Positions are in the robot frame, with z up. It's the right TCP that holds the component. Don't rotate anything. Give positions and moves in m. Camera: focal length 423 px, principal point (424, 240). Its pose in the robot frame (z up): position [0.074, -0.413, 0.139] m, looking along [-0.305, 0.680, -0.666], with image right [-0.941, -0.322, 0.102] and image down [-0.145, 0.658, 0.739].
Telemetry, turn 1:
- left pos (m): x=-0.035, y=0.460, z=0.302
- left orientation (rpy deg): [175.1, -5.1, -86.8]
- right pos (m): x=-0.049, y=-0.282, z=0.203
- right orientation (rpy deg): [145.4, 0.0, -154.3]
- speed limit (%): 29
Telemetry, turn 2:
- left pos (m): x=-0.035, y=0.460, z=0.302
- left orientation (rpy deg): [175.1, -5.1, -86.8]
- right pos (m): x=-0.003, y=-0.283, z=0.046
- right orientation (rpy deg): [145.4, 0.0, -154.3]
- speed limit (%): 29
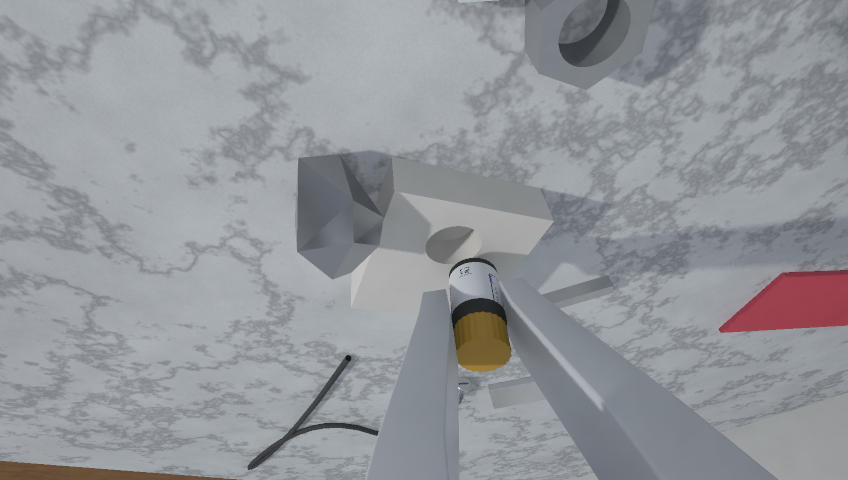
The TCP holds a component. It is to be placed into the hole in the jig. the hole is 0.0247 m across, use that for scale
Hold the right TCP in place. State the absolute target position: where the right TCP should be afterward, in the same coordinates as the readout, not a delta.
x=-0.003, y=-0.283, z=0.046
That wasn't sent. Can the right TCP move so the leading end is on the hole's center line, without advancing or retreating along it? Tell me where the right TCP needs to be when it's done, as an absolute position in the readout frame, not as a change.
x=0.009, y=-0.293, z=0.046
